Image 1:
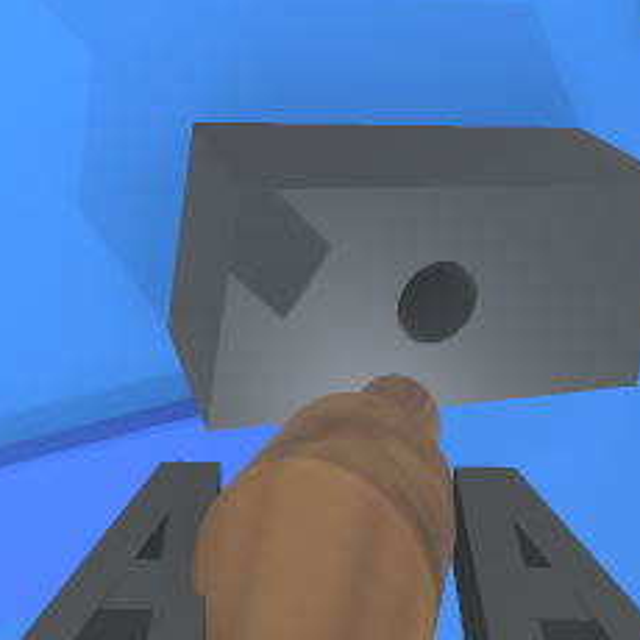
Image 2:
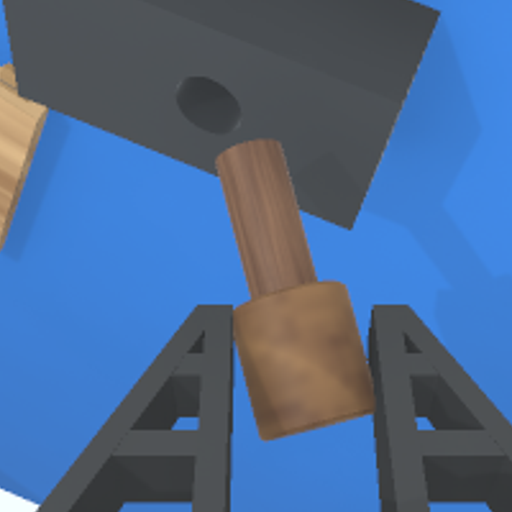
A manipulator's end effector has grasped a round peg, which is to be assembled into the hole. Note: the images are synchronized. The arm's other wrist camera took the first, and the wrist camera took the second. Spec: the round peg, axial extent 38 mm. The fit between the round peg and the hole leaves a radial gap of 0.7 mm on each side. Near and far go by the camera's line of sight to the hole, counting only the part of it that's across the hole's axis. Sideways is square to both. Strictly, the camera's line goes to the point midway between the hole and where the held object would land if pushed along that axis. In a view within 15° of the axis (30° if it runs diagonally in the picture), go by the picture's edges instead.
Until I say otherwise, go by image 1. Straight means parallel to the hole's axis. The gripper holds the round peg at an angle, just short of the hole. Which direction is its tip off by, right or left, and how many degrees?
Right, 13.9 degrees
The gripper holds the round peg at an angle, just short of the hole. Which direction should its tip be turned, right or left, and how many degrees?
Left, 13.9 degrees
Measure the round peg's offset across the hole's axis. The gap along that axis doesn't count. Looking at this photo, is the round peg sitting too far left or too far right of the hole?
It's sitting too far left.
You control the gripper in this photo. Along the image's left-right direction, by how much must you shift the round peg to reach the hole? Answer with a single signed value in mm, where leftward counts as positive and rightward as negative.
-11.7 mm
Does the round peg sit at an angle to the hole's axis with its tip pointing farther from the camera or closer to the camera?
farther
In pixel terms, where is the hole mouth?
(437, 302)
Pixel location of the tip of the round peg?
(396, 421)
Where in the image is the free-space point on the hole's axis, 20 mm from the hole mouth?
(540, 413)
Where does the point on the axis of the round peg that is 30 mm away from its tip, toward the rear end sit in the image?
(333, 544)
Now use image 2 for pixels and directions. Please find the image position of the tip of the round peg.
(248, 154)
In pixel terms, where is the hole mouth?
(208, 106)
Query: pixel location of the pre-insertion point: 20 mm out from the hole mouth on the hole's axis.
(151, 202)
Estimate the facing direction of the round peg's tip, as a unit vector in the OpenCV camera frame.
[-0.25, -0.96, 0.11]
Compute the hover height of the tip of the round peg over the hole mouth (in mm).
11.2 mm
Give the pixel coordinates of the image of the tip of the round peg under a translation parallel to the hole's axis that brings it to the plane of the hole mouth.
(277, 100)
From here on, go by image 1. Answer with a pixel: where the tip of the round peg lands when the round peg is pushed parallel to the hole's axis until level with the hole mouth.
(352, 357)
